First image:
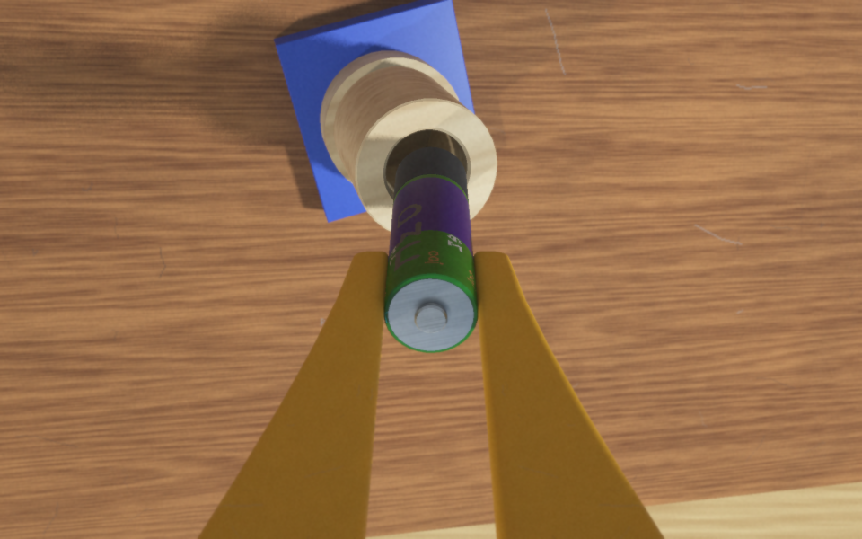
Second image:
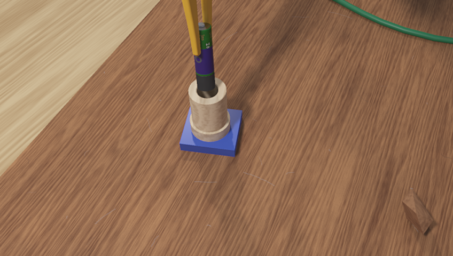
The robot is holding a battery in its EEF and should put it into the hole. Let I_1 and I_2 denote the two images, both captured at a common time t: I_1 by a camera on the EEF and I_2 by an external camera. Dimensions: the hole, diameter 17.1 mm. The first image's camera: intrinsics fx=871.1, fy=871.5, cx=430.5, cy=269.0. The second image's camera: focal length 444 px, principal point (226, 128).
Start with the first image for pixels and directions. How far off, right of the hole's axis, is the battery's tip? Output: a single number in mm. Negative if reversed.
0.0

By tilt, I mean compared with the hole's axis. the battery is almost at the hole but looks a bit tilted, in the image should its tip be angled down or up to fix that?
its tip should be angled down.

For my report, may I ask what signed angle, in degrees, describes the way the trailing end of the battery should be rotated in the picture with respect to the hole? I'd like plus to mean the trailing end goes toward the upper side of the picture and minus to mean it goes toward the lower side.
+6°

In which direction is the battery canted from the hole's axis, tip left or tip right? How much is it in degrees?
13° right

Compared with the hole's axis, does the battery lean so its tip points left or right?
Right

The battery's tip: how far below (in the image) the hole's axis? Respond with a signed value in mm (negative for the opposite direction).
+0.8

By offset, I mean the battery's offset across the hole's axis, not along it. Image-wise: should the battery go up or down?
Up
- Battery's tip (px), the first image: (431, 179)
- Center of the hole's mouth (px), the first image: (427, 171)
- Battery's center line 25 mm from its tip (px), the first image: (431, 238)
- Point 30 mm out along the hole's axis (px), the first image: (465, 221)
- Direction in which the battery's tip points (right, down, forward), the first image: [0.00, -0.50, 0.87]
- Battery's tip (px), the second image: (206, 86)
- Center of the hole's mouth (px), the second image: (207, 89)
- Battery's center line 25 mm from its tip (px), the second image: (203, 57)
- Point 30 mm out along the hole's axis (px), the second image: (205, 61)
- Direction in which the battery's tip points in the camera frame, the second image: [0.04, 0.79, 0.61]
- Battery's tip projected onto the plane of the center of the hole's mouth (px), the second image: (206, 89)
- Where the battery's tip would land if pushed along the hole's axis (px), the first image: (427, 175)
